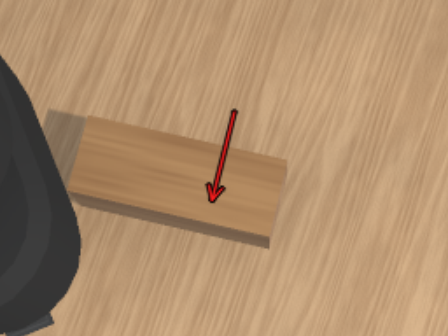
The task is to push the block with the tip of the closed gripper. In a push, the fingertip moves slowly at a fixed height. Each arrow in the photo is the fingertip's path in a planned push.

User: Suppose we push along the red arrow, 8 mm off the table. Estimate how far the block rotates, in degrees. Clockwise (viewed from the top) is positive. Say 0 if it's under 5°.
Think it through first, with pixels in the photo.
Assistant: The push goes from (234, 111) to (212, 200).
In the photo, it goes mostly down.
The center of mass is at (181, 183).
The push's line passes right of the center of mass.
Pushing down, right of the center of mass, turns it clockwise.
Answer: 36
